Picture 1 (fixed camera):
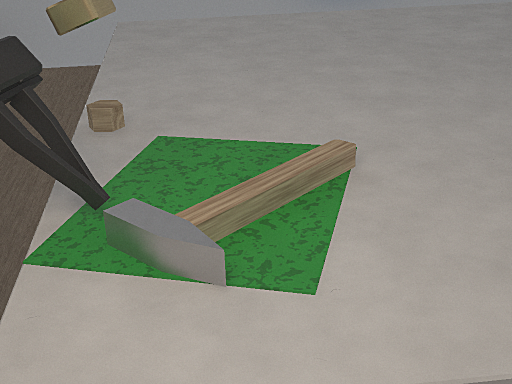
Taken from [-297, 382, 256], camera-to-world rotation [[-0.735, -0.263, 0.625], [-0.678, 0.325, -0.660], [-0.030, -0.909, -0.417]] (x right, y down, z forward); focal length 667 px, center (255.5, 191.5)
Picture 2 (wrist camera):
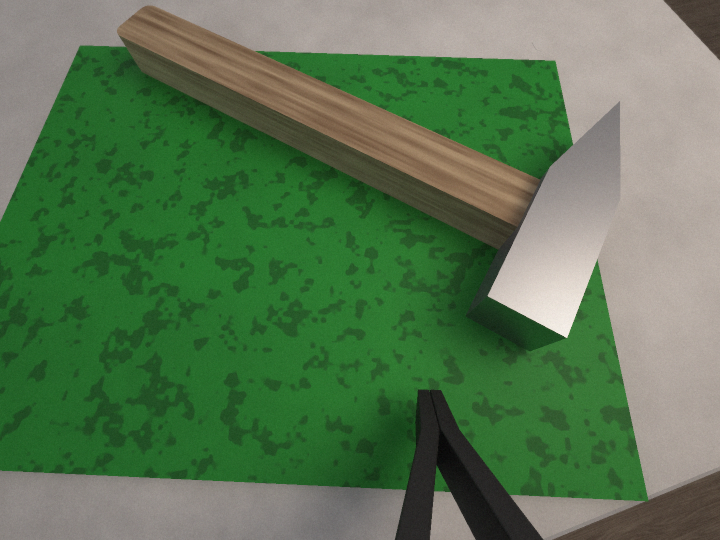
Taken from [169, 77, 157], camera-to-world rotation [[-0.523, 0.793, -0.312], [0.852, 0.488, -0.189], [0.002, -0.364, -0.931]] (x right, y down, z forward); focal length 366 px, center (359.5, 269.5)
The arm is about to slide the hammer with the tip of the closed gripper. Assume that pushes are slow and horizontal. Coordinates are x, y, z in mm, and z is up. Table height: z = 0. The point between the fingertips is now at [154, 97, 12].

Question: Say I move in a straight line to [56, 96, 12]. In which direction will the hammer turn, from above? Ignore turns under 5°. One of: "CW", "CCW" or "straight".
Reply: straight

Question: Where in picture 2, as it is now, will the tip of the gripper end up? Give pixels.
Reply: [525, 208]

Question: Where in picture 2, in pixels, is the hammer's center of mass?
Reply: [519, 218]

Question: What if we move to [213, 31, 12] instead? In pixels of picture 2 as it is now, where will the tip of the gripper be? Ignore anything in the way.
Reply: [183, 454]
